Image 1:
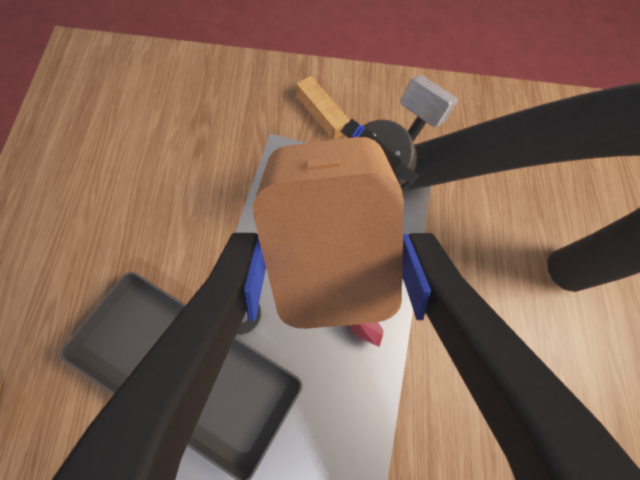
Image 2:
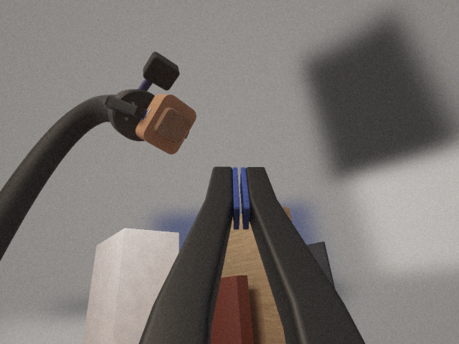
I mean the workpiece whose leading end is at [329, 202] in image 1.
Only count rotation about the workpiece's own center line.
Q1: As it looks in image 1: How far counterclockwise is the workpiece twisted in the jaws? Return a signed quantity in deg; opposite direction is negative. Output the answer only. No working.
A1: 7.1
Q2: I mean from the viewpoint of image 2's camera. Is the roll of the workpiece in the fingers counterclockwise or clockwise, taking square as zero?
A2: Clockwise
